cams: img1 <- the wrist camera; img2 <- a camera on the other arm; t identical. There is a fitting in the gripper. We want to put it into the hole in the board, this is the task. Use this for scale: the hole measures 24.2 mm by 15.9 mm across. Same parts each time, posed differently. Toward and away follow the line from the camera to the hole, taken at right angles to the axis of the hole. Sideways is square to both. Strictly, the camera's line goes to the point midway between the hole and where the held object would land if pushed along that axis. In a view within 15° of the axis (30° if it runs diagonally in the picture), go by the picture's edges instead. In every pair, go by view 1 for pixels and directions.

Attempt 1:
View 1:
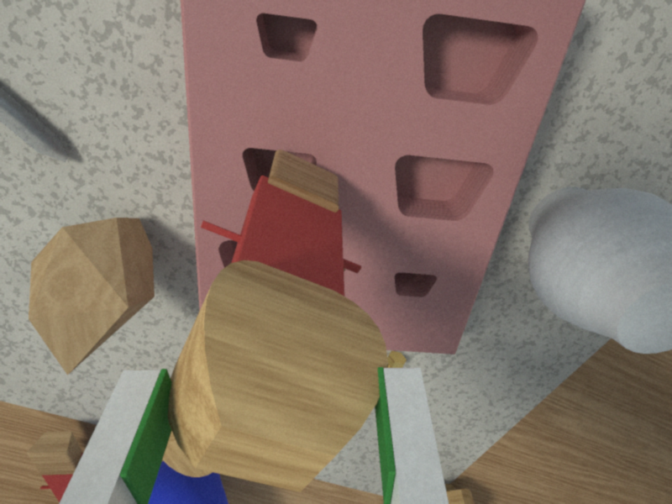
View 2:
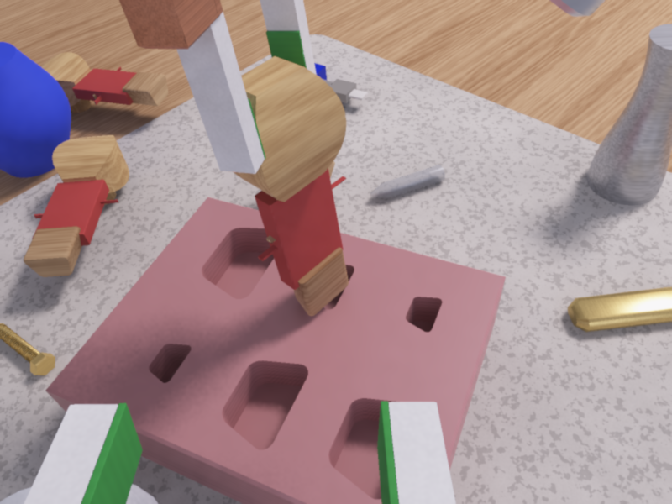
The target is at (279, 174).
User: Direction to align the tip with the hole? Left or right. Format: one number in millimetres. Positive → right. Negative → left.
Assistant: -7

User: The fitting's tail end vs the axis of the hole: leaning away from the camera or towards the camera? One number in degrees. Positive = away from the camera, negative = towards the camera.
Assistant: 4.4

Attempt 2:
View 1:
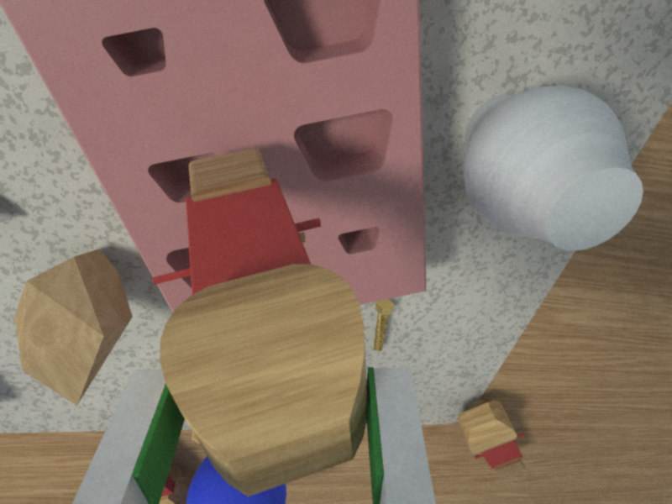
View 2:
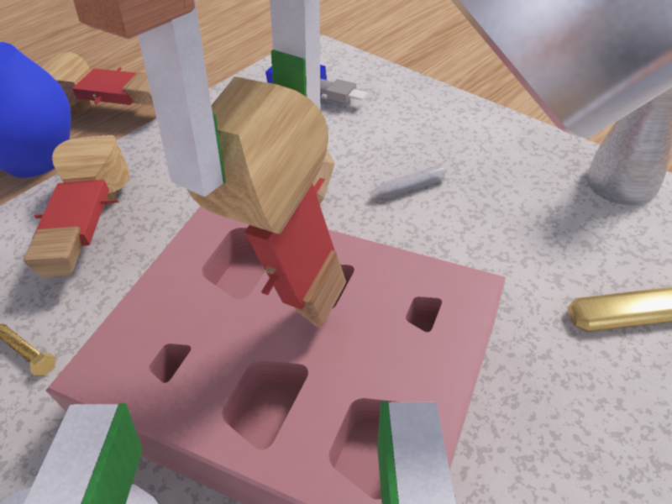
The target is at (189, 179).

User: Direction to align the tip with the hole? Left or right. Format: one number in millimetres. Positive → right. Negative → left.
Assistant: -11

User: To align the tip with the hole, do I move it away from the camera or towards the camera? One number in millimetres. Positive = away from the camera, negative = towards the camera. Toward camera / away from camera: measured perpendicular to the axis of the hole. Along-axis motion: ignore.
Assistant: 12
